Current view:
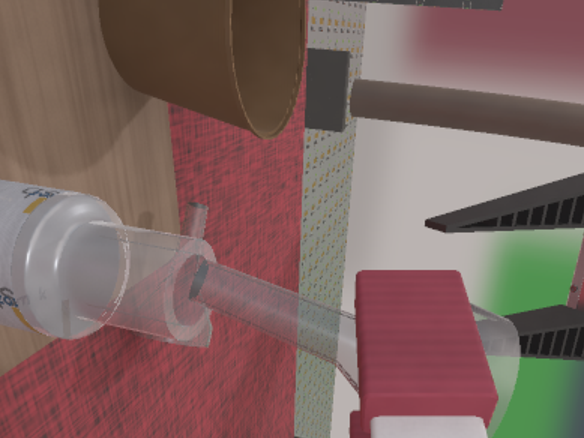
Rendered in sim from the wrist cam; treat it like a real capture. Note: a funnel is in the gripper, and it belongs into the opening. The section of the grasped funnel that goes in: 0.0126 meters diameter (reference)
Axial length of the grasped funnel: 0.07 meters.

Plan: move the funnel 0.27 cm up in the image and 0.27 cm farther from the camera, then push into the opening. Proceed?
Not yet. That move goes the wrong way. Tilt the funnel's tail end 11° up in the image and 18° closer to the camera, pivoting on its leading end. Shift the funnel 0.27 cm down in the image and 0.27 cm farther from the camera. Then slide it straight in.
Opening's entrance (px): [193, 290]
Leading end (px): [197, 279]
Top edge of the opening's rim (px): [200, 254]
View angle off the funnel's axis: 81°
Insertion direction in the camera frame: [-0.96, -0.20, 0.21]
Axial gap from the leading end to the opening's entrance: 0.20 cm
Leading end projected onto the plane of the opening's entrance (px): [190, 278]
